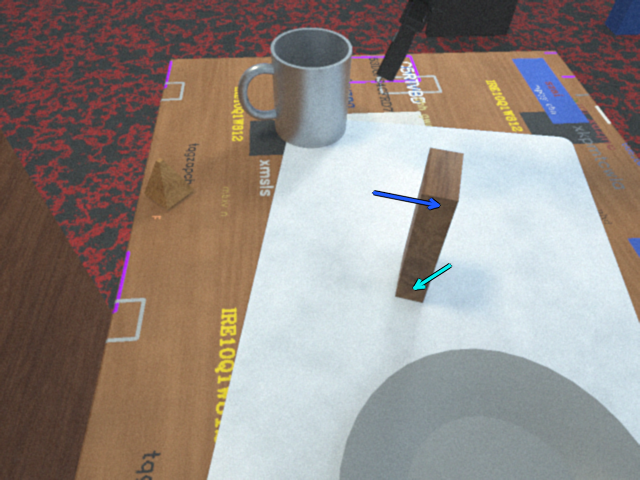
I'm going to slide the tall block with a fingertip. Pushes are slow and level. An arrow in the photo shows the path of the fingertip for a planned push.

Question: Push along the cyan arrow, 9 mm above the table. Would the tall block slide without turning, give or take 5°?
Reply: No.
